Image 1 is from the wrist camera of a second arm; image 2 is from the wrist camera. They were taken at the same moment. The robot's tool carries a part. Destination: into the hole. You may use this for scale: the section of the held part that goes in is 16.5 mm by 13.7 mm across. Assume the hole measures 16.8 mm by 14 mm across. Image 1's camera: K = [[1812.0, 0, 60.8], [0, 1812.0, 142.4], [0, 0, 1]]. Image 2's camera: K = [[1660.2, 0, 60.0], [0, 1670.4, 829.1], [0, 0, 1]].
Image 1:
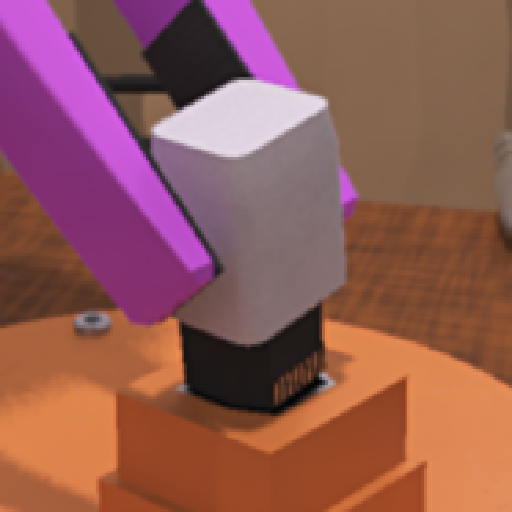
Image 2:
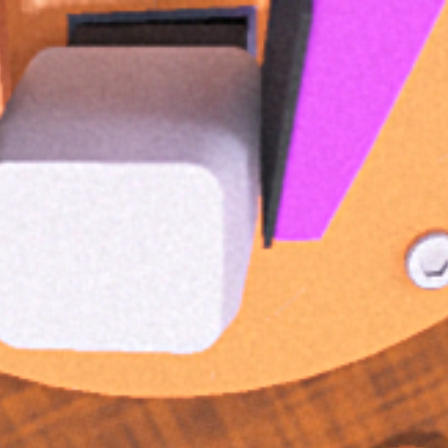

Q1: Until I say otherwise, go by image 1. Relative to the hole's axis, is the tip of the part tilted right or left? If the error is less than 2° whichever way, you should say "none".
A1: Right
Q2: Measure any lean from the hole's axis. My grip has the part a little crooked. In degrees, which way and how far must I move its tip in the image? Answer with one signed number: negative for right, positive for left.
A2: 4°
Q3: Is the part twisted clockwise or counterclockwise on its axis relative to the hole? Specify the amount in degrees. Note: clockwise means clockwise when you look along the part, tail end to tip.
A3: 0°
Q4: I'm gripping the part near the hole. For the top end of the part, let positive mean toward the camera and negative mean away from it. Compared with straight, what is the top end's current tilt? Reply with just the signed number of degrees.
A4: 8
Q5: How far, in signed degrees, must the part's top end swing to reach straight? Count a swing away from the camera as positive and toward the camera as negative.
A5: +8°
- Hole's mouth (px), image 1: (261, 383)
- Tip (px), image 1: (260, 374)
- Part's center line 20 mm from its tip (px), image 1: (250, 249)
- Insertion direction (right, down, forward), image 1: [0.04, 0.95, 0.32]
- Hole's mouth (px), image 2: (162, 95)
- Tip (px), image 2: (161, 98)
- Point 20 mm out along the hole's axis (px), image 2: (167, 159)
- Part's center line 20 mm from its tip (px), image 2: (134, 172)
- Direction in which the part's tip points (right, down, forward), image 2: [0.17, -0.66, 0.74]
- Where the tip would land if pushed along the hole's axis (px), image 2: (161, 94)
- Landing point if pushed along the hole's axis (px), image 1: (261, 383)
